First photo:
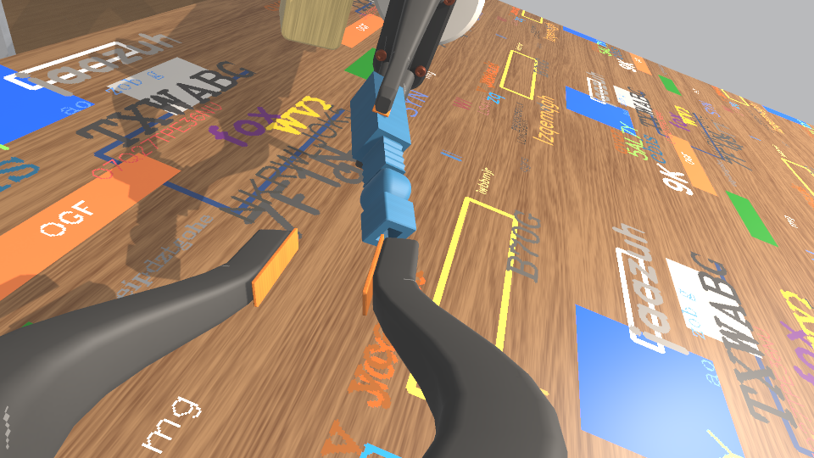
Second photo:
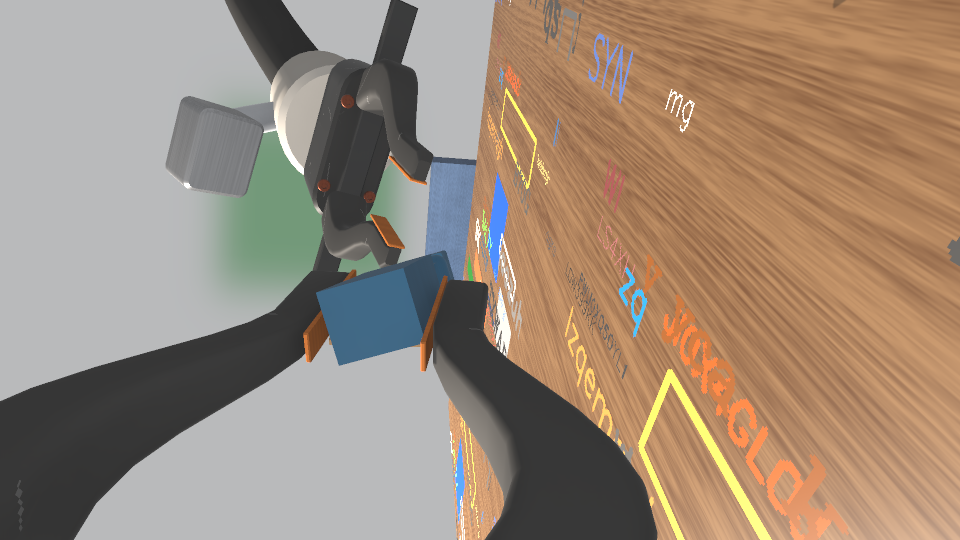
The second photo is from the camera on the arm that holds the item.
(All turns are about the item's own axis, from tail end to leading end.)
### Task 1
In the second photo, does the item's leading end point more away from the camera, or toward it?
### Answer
away
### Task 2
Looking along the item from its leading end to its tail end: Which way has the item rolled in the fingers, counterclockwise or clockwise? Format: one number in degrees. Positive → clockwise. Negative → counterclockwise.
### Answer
+19
